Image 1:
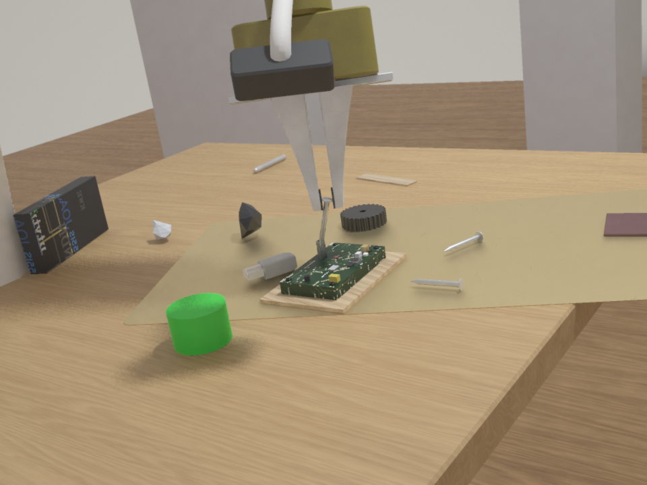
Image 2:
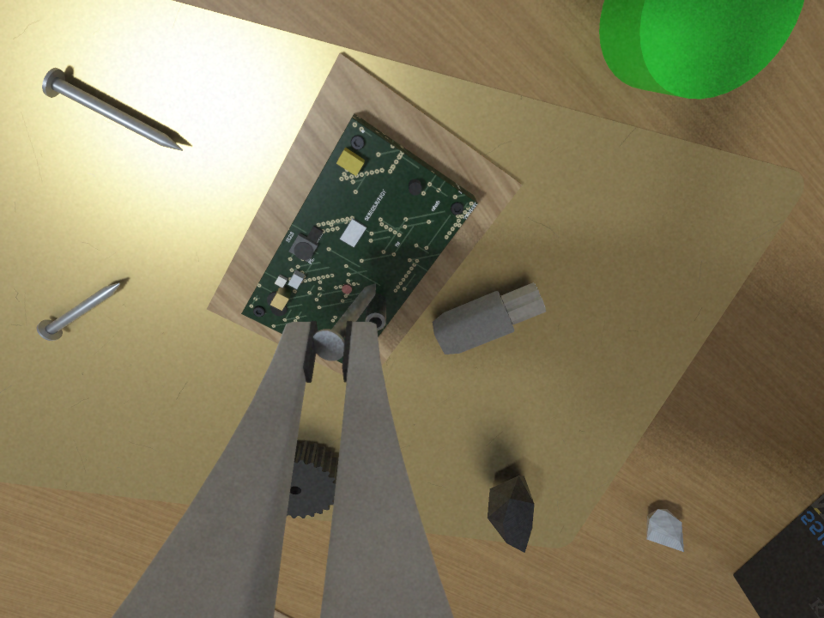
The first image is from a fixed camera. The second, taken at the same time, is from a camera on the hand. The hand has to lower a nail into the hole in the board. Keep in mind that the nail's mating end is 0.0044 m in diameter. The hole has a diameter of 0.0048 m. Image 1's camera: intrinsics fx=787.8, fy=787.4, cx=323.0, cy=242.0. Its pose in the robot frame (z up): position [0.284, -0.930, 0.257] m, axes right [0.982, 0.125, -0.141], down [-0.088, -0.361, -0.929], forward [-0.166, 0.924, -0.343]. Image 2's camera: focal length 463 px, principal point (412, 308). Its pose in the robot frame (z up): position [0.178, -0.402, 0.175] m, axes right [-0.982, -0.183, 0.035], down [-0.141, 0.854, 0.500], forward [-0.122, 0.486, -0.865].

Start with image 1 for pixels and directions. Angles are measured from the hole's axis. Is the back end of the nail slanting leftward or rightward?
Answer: It slants rightward.

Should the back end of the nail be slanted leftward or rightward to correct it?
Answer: It should be slanted leftward.

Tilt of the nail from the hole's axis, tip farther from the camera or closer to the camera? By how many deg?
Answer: Farther, 3°

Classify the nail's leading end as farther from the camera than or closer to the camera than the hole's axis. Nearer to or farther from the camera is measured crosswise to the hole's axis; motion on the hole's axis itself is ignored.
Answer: Closer

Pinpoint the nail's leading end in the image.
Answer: (320, 247)

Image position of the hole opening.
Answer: (320, 240)

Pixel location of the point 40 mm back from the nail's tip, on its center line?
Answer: (327, 201)

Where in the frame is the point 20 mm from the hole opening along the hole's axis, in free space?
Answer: (316, 218)

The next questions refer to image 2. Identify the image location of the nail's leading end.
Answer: (375, 284)

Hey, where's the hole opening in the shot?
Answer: (375, 322)

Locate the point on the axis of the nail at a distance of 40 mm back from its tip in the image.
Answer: (331, 341)

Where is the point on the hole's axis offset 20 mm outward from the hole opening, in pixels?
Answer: (373, 354)

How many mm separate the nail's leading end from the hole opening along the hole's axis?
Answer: 0 mm

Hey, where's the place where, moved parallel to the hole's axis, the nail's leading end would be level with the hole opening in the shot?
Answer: (375, 284)

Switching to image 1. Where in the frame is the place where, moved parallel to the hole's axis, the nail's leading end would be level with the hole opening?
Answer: (320, 247)
